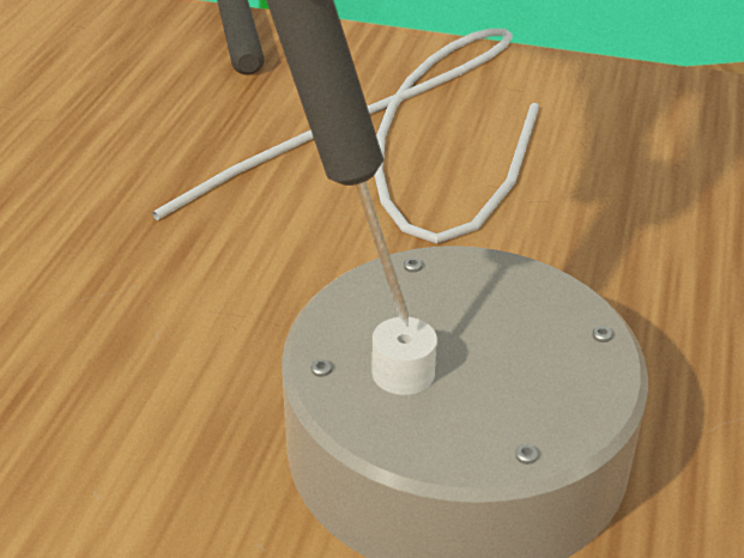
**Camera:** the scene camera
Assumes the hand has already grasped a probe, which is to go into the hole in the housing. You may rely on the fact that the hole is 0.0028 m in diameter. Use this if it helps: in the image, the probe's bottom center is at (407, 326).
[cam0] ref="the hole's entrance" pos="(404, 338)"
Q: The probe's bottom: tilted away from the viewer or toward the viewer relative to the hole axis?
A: toward
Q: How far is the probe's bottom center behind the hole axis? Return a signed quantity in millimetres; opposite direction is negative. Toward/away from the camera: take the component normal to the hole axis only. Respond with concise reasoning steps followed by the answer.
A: Bottom at (407, 326), hole at (404, 338)
Gap along the axis ≈ 2.7 mm
Pushed straight in, it lands at (407, 337)
Its miss has a component of 1.2 px away from the viewer
Scale that way ≈ 3.49 px/mm
Offset = 1.2 / 3.49 = 0.3 mm
Final answer: 0.3
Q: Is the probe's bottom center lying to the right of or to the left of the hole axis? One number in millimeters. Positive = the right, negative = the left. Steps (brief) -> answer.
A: Bottom at (407, 326), hole at (404, 338)
Gap along the axis ≈ 2.7 mm
Pushed straight in, it lands at (407, 337)
Its miss has a component of 2.6 px to the right
Scale that way ≈ 5.16 px/mm
Offset = 2.6 / 5.16 = 0.5 mm
Final answer: 0.5
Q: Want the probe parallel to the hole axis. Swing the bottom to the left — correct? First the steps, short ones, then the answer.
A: Bottom at (407, 326)
50 mm back along its center line: (329, 88)
If it were straight, that would be at (415, 100)
The difference has a component of 88.9 px to the left
At about 5.93 px/mm, that's 88.9 / 5.93 = 15.0 mm
Its upper end leans asin(15.0 / 50) = 17° that way, so its bottom points to the right
Final answer: yes
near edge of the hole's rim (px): (404, 343)
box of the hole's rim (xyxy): [397, 333, 411, 343]
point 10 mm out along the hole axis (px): (405, 299)
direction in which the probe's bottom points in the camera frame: [0.28, 0.84, 0.45]
